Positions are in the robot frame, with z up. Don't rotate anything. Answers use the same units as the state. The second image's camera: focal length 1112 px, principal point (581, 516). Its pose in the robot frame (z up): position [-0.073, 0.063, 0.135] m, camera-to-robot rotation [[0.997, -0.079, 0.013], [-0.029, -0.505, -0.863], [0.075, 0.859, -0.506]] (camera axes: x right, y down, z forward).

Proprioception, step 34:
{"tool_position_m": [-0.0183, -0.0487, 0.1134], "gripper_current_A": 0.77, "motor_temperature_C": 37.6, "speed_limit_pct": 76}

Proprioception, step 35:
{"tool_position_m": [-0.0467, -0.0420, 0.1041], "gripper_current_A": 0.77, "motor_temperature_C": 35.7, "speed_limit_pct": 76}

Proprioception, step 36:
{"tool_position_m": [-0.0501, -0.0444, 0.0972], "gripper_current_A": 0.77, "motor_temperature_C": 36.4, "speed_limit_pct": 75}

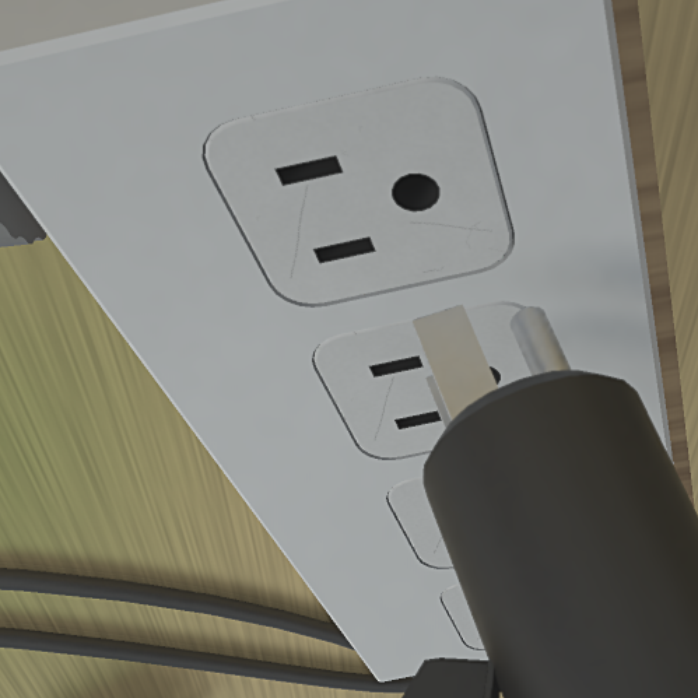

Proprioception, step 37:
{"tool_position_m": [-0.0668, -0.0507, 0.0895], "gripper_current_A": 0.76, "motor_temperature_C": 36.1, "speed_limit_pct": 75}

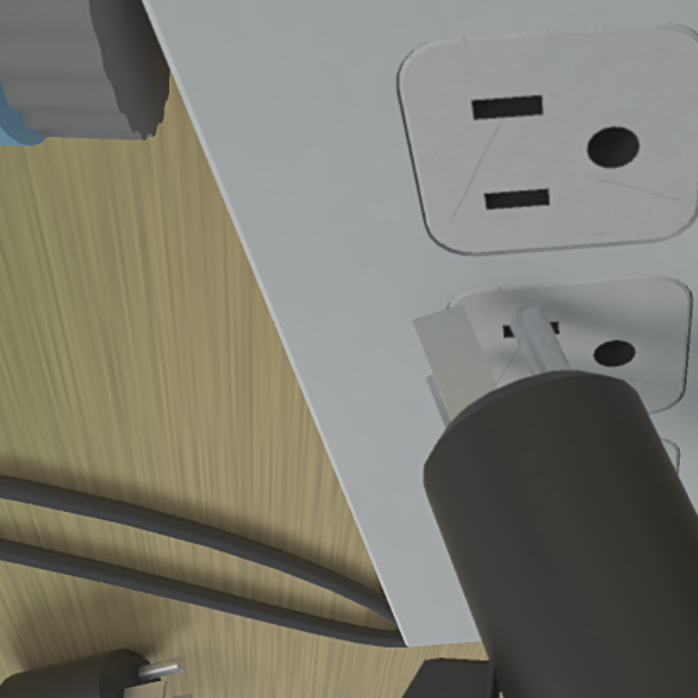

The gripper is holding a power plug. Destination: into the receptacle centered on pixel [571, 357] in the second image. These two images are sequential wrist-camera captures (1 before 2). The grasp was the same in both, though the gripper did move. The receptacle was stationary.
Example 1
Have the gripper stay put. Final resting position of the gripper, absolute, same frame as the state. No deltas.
[-0.0668, -0.0507, 0.0895]
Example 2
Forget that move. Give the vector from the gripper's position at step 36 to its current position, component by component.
[-0.0167, -0.0063, -0.0077]
